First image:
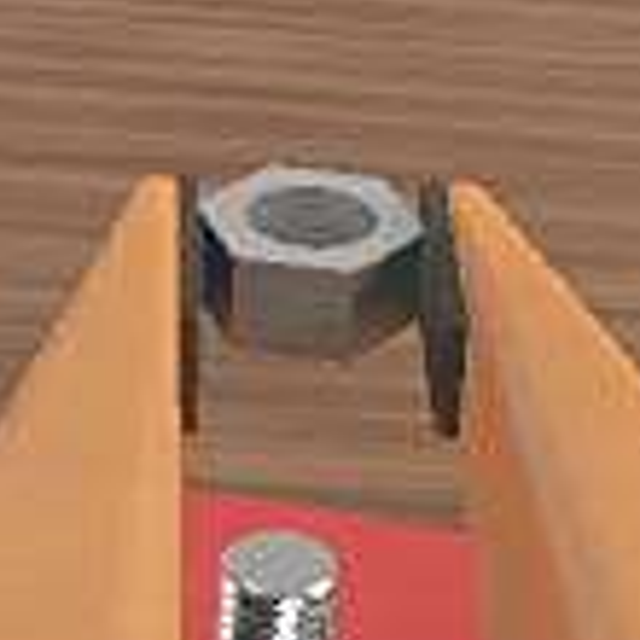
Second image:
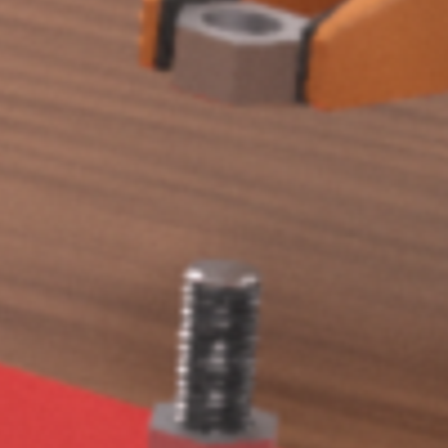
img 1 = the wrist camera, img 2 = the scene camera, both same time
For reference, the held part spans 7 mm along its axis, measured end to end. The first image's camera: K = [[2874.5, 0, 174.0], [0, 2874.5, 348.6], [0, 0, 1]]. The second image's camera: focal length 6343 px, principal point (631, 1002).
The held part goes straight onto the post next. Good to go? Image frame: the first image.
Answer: Yes. It's lined up and straight, so guide it straight on.
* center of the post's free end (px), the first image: (281, 561)
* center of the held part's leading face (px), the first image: (305, 310)
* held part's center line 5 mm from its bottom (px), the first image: (309, 241)
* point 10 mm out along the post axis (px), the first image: (293, 436)
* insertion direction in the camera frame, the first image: [-0.06, 0.86, 0.51]
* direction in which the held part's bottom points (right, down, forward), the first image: [-0.03, 0.86, 0.51]
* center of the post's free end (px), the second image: (224, 270)
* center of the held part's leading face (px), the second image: (237, 86)
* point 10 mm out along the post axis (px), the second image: (231, 176)
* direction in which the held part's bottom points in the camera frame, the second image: [-0.12, 0.90, 0.42]
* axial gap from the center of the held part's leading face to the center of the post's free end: 19.5 mm
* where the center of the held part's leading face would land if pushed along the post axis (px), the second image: (223, 270)
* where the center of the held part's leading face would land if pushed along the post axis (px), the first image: (281, 560)
